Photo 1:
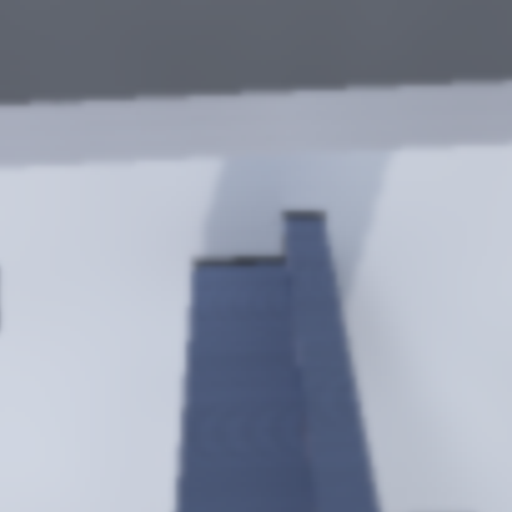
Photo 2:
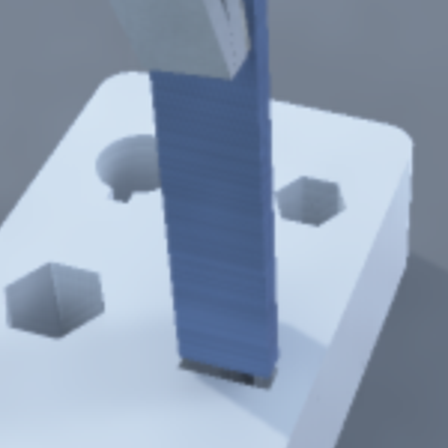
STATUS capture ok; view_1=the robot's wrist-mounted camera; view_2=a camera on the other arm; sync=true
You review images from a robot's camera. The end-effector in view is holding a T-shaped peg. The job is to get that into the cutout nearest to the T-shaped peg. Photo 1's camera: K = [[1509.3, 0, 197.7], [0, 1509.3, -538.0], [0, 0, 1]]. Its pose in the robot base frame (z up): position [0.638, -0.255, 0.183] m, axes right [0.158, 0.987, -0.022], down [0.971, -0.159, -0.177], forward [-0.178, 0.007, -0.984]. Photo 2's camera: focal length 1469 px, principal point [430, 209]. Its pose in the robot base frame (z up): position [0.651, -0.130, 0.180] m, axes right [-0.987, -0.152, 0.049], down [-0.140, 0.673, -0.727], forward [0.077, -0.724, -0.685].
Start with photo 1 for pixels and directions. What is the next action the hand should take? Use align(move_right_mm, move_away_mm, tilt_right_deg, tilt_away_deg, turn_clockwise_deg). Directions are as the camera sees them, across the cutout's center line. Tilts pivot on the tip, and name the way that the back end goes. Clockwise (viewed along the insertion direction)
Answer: align(0.1, 0.1, 0, 0, 0)
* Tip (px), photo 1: [261, 293]
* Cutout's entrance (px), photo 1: [261, 286]
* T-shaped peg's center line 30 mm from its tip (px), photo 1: [269, 438]
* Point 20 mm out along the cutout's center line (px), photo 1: [266, 372]
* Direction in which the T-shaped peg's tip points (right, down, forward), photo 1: [0.02, 0.18, 0.98]
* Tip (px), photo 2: [240, 333]
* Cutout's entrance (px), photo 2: [240, 344]
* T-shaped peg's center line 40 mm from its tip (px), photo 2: [227, 108]
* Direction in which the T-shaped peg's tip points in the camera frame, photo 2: [-0.05, 0.73, 0.69]
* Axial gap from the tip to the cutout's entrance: 2.1 mm
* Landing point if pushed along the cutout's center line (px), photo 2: [241, 343]
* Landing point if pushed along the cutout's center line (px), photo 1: [260, 285]
